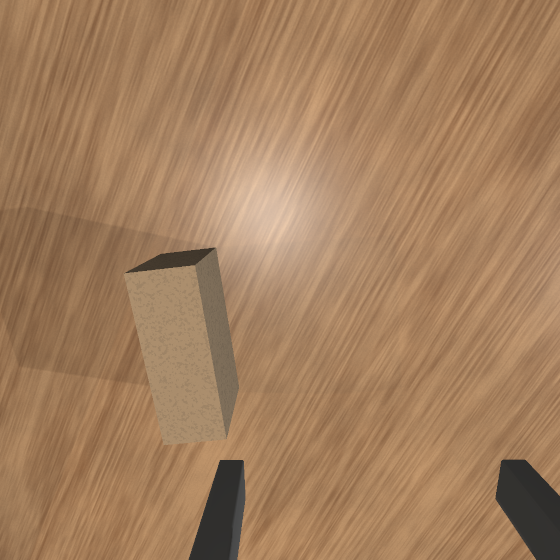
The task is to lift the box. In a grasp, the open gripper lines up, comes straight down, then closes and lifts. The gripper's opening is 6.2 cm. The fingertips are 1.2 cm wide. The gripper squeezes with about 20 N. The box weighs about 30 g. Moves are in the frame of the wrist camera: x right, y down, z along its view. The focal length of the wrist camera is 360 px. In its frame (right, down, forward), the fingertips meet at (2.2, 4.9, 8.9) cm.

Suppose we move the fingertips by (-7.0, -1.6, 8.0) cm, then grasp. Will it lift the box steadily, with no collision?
Yes

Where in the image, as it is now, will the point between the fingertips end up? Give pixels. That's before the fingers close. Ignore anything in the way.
(177, 350)

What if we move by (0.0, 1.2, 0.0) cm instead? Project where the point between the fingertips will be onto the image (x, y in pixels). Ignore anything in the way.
(370, 530)

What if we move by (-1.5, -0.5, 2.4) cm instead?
(303, 420)

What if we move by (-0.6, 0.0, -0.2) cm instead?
(347, 484)
